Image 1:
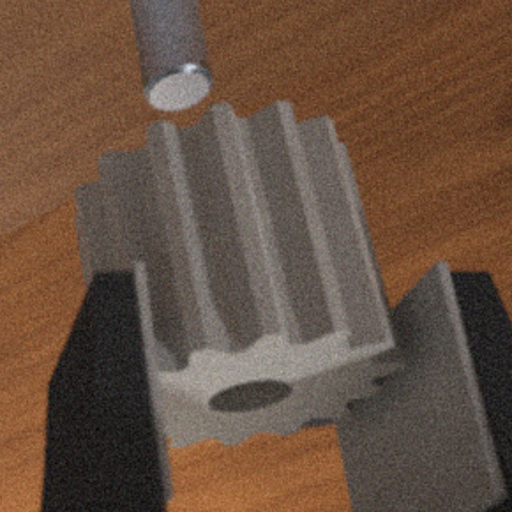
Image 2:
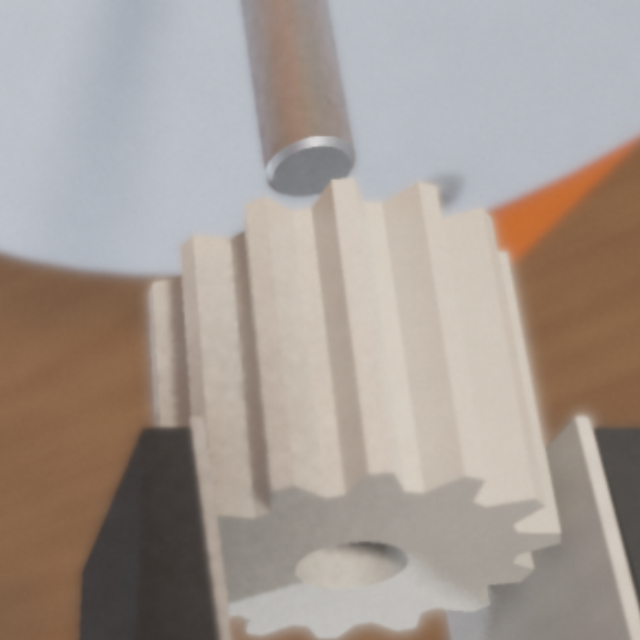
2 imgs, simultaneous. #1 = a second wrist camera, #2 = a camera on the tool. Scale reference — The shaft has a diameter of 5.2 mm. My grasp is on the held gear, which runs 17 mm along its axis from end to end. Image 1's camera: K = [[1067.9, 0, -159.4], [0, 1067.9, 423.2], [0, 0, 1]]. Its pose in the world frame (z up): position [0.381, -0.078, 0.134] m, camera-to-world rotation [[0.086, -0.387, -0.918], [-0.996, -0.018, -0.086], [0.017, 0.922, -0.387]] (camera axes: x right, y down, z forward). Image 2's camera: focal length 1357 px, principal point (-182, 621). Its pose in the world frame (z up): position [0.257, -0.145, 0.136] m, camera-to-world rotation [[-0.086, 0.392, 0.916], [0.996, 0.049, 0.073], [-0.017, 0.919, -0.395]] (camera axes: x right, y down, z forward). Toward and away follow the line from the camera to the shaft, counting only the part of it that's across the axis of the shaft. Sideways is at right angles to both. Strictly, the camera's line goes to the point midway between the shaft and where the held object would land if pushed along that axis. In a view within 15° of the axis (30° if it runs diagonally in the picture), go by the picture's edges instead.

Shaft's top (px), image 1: (179, 91)
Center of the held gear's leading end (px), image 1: (204, 185)
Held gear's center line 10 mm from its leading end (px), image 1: (229, 304)
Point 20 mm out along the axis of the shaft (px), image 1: (218, 320)
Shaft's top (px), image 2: (311, 172)
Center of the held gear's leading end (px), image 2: (319, 296)
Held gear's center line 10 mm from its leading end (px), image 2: (337, 448)
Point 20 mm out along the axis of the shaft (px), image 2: (358, 466)
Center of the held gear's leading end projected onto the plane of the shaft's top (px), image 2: (300, 174)
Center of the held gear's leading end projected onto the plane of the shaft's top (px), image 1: (187, 90)
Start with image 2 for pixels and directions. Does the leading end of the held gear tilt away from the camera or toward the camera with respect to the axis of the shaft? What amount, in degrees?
1° away
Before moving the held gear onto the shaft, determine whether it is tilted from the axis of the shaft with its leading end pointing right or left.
Right
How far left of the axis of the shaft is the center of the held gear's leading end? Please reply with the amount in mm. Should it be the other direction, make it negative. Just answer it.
1
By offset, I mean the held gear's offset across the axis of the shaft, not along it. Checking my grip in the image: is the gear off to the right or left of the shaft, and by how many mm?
Left, 1 mm
